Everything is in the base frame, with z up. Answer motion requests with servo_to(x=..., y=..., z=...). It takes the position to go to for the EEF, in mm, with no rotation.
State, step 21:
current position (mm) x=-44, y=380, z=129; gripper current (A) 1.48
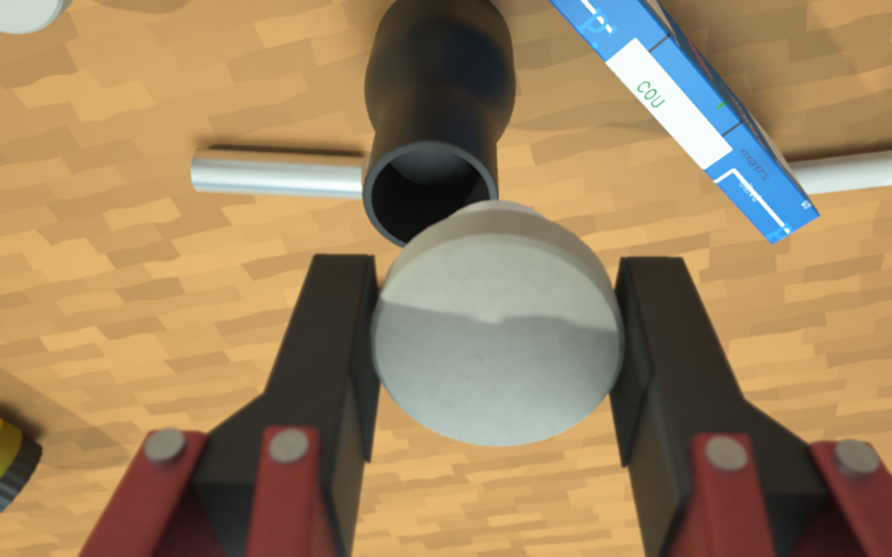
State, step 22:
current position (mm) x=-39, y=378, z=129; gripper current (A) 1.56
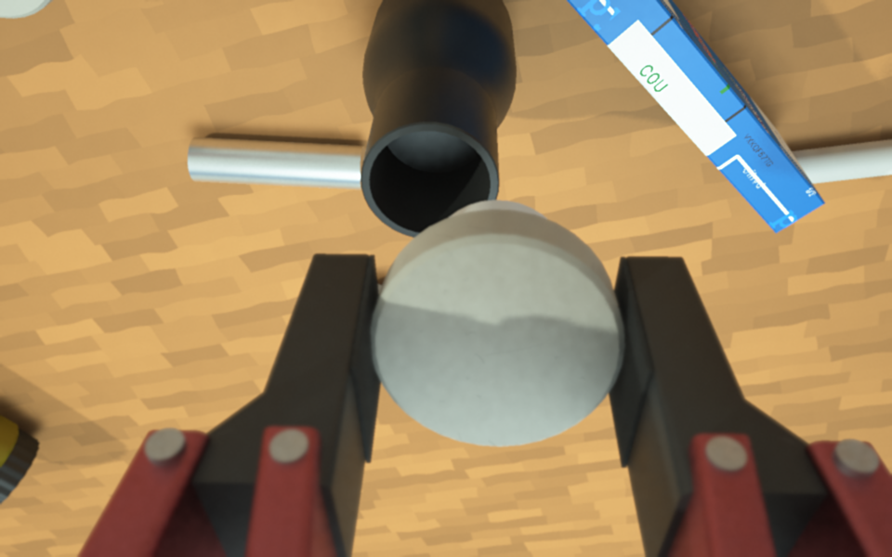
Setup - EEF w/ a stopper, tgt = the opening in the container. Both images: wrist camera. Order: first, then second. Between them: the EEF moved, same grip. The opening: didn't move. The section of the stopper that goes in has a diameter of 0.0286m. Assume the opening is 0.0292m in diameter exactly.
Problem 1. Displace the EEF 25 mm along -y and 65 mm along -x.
servo_to(x=-104, y=353, z=129)

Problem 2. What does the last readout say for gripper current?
1.56 A
